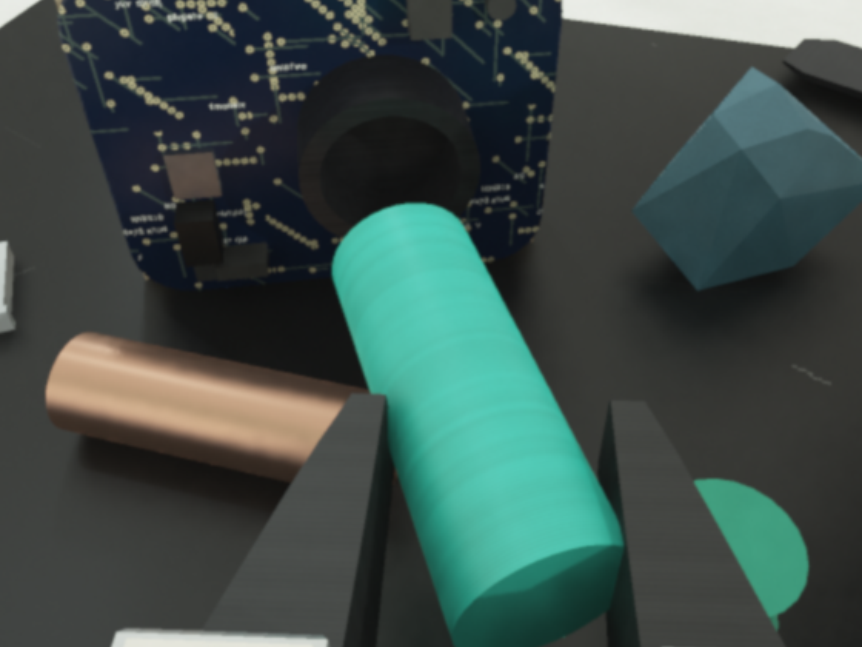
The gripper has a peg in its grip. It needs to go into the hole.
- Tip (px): (401, 260)
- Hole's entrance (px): (391, 177)
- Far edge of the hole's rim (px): (400, 231)
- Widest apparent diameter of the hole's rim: 142 px
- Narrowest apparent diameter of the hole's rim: 115 px
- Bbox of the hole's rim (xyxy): [319, 116, 460, 232]
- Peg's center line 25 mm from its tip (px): (456, 389)
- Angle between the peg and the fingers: 22°
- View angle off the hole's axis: 36°
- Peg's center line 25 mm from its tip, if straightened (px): (425, 394)
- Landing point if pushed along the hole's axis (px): (381, 143)
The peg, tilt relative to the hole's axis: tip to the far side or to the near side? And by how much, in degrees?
1° to the near side
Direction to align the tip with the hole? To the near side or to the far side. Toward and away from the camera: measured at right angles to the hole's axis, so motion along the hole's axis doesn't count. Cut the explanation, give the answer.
Far side
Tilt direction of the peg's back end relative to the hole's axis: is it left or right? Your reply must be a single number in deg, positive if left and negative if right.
-9
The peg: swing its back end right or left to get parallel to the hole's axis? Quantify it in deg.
9° left
